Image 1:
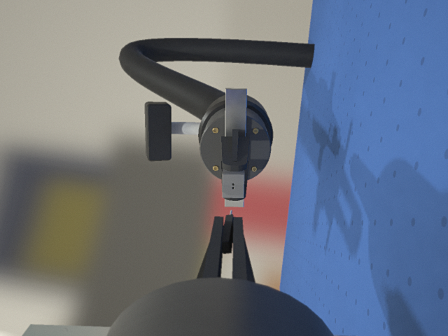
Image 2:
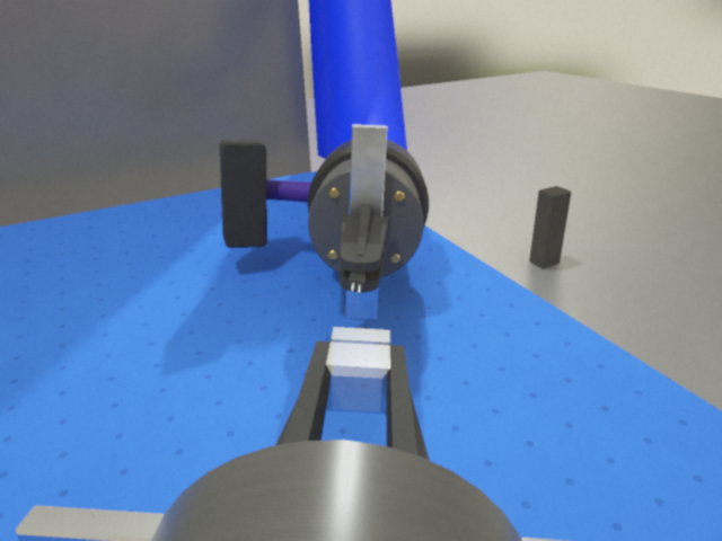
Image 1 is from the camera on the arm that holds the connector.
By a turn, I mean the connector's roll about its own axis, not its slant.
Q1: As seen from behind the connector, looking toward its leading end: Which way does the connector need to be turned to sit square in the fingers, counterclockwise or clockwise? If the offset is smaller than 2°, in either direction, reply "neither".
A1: Clockwise
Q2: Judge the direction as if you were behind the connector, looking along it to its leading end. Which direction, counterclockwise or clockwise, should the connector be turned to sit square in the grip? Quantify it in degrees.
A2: Clockwise, 12°
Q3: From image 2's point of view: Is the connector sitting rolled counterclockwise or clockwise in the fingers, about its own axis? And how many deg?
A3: Clockwise, 12°
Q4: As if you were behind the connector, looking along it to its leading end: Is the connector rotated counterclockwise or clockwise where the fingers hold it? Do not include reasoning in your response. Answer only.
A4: Counterclockwise
